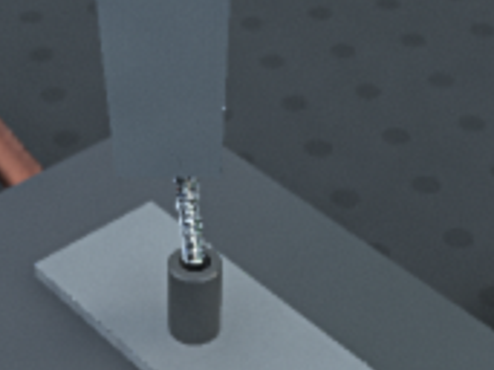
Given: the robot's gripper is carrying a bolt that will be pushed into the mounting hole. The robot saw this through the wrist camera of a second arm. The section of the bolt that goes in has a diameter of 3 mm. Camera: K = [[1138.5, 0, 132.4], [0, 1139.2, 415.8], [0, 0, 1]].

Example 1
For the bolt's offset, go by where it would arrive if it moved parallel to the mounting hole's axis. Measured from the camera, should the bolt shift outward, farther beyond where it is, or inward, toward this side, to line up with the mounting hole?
Outward
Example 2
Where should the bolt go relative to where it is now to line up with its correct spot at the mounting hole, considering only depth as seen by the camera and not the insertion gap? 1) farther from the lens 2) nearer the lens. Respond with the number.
1
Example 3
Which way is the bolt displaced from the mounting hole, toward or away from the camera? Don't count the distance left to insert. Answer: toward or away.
toward
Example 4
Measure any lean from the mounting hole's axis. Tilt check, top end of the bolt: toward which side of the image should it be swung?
Right
